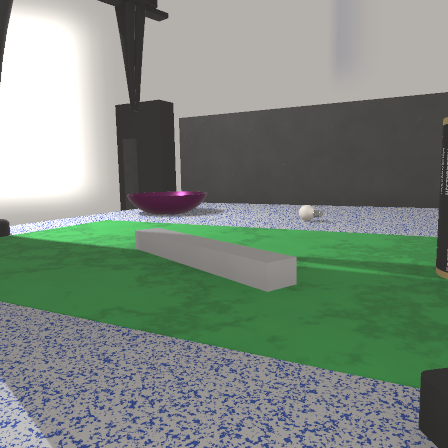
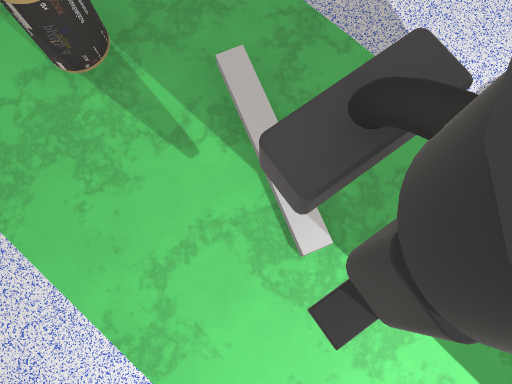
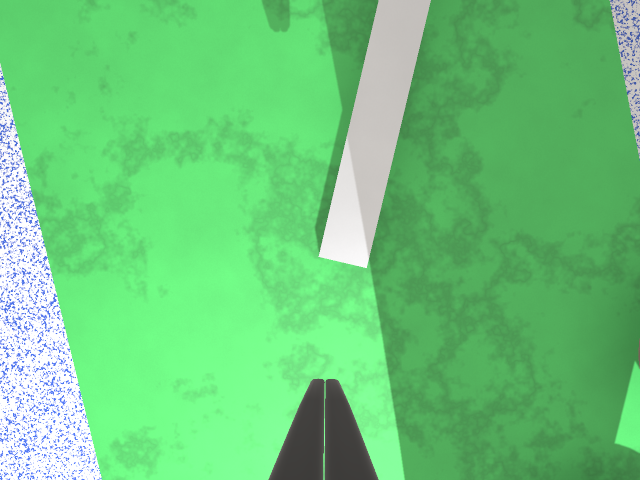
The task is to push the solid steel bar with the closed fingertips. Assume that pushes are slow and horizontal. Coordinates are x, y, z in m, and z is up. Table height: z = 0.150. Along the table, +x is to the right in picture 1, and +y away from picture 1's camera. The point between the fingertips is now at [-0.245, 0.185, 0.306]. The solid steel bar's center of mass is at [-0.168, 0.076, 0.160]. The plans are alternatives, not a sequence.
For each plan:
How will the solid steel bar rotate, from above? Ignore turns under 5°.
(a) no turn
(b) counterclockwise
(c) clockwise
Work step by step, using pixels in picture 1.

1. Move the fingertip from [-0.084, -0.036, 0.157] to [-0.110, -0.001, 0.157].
Center of mass: [199, 251]
Path: [315, 287] to [269, 274]
The line of the push goes through the center of mass.
That leaves almost no lever to turn it.
Answer: a

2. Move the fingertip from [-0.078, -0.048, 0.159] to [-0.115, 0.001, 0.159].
Center of mass: [199, 251]
Path: [329, 290] to [263, 272]
Looking along the push, its line passes 0.003 m left of the center of mass.
That leaves almost no lever to turn it.
Answer: a

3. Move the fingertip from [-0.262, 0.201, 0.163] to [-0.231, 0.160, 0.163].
Center of mass: [199, 251]
Path: [129, 231] to [148, 235]
The line of the push goes through the center of mass.
That leaves almost no lever to turn it.
Answer: a

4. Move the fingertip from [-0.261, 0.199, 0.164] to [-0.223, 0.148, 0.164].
Center of mass: [199, 251]
Path: [130, 231] to [153, 237]
Looking along the push, its line passes 0.001 m right of the center of mass.
That leaves almost no lever to turn it.
Answer: a
